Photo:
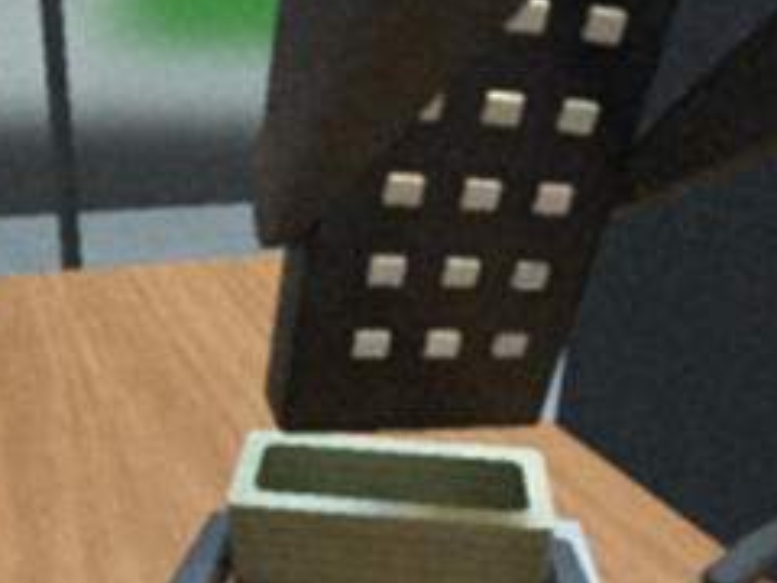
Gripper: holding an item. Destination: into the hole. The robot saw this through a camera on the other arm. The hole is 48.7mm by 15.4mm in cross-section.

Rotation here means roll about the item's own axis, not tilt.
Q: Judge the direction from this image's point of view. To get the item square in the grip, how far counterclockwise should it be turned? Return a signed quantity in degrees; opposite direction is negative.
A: 0.2
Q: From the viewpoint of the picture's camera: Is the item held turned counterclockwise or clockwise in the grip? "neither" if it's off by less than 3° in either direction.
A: neither
